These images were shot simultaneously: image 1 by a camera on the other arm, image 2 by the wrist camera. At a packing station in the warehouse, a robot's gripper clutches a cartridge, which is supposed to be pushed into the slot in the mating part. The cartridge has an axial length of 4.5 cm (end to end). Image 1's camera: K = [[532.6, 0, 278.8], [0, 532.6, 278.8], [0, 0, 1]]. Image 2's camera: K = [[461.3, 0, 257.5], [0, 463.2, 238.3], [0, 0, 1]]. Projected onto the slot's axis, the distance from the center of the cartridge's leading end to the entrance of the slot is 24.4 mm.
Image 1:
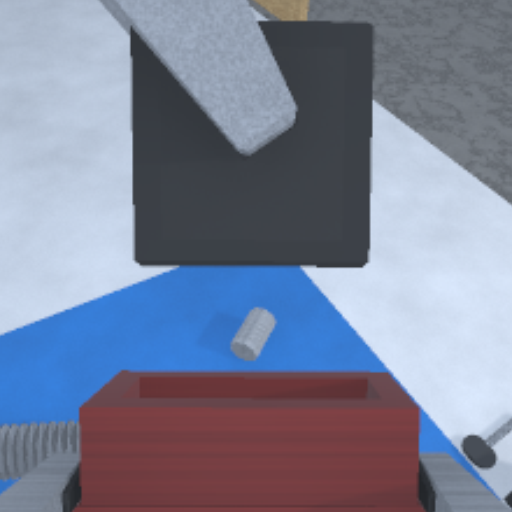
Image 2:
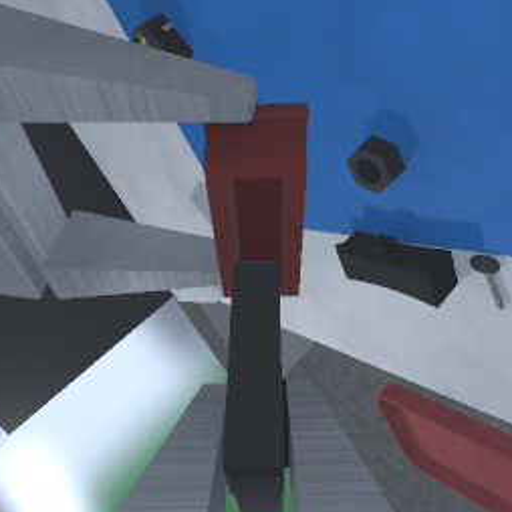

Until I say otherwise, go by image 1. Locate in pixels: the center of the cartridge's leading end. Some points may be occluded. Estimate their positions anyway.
[252, 265]

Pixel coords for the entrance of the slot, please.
[253, 387]

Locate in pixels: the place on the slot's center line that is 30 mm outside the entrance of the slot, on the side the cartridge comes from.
[254, 237]

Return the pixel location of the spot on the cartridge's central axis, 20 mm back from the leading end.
[253, 162]

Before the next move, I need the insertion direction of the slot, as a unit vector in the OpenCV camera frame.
[-0.01, 1.00, 0.07]

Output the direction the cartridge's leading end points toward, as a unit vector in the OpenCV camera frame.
[-0.01, 1.00, 0.08]

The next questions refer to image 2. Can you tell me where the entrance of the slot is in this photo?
[258, 240]

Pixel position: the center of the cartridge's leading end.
[258, 310]

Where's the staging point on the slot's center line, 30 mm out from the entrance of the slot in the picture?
[258, 330]

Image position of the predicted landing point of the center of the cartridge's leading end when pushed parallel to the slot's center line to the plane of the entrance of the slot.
[258, 240]

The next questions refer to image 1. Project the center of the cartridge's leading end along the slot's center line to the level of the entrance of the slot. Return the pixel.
[252, 387]
